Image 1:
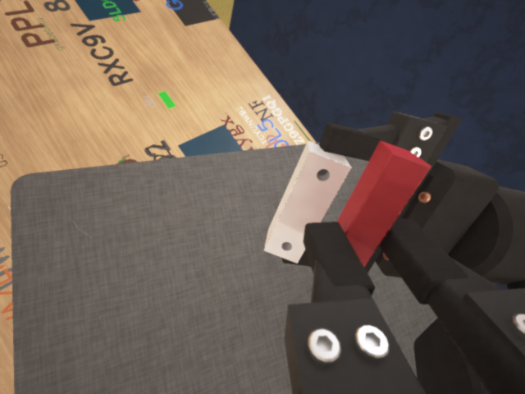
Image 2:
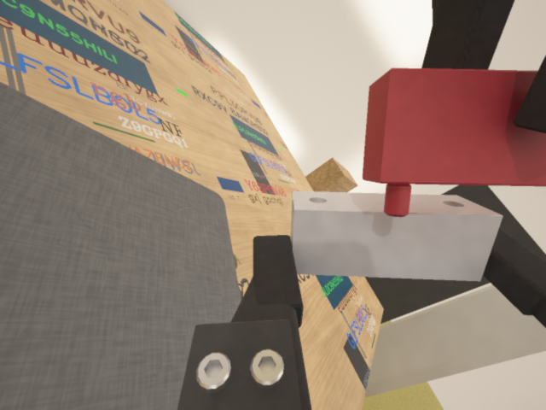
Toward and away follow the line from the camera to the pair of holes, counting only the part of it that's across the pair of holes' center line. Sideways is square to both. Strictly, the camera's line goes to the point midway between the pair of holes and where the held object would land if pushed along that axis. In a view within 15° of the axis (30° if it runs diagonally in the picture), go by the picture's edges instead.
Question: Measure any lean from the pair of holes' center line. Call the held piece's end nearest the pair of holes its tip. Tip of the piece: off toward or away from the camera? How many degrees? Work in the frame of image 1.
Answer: Away, 6°

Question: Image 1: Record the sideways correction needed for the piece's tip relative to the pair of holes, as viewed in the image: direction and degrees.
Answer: Left, 8°

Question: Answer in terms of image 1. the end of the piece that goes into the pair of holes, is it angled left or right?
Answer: right

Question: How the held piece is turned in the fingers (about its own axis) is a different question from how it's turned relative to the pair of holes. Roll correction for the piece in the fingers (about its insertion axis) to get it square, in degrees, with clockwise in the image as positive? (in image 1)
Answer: -18°

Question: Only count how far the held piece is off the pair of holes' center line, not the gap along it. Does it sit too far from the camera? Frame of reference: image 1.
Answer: No.

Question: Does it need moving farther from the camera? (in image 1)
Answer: Yes.

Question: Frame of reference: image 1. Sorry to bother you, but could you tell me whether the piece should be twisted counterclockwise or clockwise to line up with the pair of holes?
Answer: Clockwise

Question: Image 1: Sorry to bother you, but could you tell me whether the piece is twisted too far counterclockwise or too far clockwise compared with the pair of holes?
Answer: Counterclockwise

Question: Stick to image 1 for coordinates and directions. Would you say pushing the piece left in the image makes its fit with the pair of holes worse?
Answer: No

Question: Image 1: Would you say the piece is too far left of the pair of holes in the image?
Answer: No
